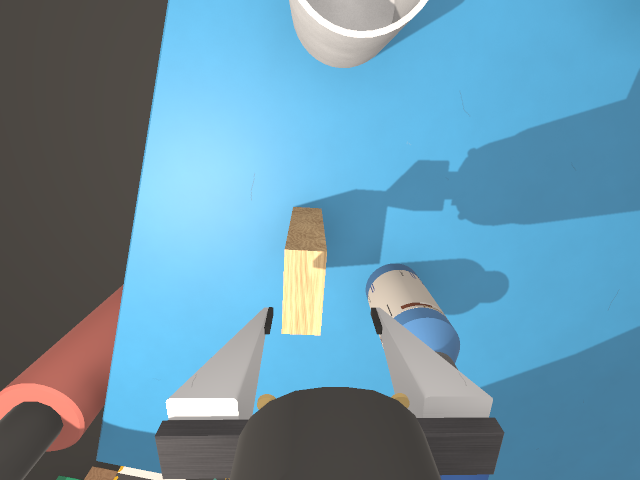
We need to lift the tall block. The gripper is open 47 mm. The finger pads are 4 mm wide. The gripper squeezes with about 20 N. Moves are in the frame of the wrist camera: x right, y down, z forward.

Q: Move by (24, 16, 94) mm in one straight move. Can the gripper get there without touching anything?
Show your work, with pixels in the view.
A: Path of the gripper's tip: (322, 310) to (353, 305)
Height above the table: 148 mm to 66 mm
After 52 mm, a finger hits the tall block at (302, 310).
Answer: No.

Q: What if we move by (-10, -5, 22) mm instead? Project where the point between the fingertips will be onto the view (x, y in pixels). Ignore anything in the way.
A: (303, 293)

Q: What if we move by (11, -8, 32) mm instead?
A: (340, 284)

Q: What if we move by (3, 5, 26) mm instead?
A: (326, 309)

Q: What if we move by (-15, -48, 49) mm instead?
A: (297, 218)

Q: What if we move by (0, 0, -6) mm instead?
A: (322, 313)

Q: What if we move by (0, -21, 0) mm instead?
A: (322, 267)

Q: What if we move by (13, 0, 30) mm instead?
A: (344, 299)

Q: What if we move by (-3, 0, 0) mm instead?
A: (315, 309)
